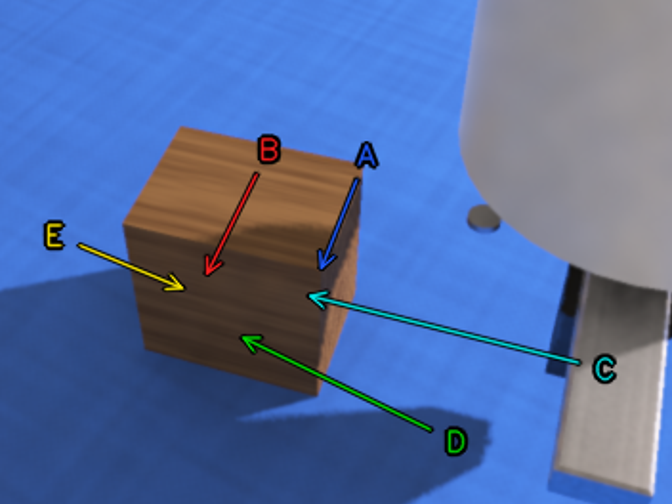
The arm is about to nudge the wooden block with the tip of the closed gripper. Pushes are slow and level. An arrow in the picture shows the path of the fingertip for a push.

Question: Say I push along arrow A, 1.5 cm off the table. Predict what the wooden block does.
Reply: It slides, and turns clockwise by about 40° (seen from above).

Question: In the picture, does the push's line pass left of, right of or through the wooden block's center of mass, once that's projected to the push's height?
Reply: Right of it

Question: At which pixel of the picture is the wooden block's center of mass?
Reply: (248, 261)

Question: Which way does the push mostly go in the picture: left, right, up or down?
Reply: down

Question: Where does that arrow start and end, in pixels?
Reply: From (356, 179) to (321, 267)
